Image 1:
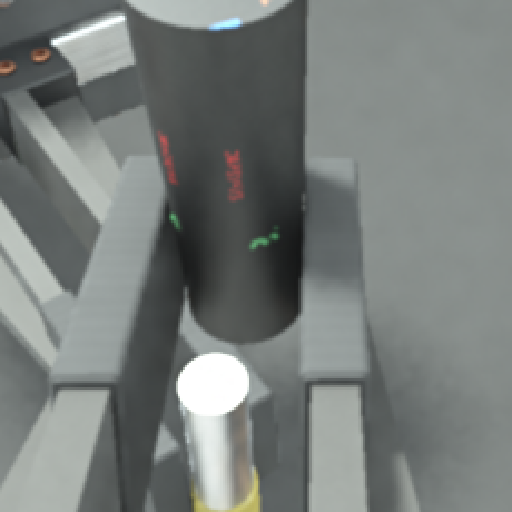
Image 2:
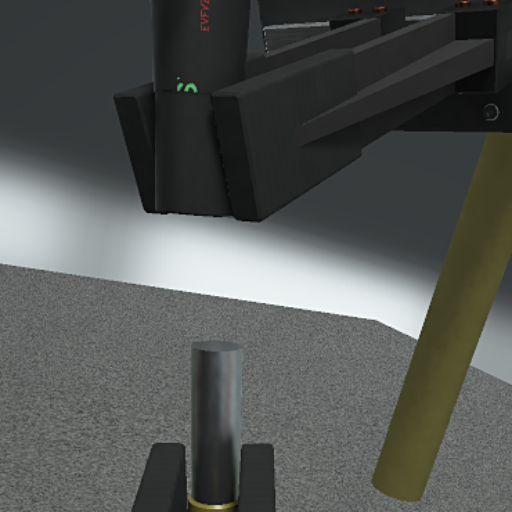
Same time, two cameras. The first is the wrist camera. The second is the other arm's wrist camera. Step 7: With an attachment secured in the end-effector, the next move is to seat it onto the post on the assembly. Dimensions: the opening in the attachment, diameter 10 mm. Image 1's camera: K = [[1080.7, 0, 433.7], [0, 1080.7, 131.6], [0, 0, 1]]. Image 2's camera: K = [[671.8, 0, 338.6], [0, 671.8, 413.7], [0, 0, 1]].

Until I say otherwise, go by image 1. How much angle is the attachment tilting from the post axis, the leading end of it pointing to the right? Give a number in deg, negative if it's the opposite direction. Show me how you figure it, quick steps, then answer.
Leading end at (247, 296)
30 mm back along its center line: (230, 133)
If it were straight, that would be at (237, 132)
The difference has a component of 6.9 px to the left
At about 9.47 px/mm, that's 6.9 / 9.47 = 0.7 mm
Its tail end leans asin(0.7 / 30) = 1° that way, so its leading end points to the right
Answer: 1
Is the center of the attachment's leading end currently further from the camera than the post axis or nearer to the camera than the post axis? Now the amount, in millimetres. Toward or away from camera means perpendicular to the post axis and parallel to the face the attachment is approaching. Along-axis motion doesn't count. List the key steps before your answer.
Image 1: leading end at (247, 296), post at (213, 384)
Image 2: leading end at (196, 213), post at (217, 345)
Let g be the gap along the axis, d the offset away from image 1's camera, and s the offset to the right in image 1
s ≈ 5.6 mm
In image 1 it looks 10.2 mm out along the axis: 0.52 g + 0.85 d - 0.03 s = 10.2
In image 2 it looks 23.8 mm out along the axis: 0.98 g - 0.18 d + 0.1 s = 23.8
Solving: g = 23.3 mm, d = -2.1 mm
Answer: 2.1 mm nearer
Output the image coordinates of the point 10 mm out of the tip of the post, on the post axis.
(208, 345)
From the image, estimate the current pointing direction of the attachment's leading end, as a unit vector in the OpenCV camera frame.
[-0.06, 0.69, 0.72]
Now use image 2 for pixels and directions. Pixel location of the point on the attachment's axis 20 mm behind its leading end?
(199, 93)
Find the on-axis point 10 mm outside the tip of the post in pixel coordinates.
(217, 292)
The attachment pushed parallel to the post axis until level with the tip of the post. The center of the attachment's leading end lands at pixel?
(196, 340)
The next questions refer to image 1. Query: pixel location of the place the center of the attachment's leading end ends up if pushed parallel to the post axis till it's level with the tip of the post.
(253, 391)
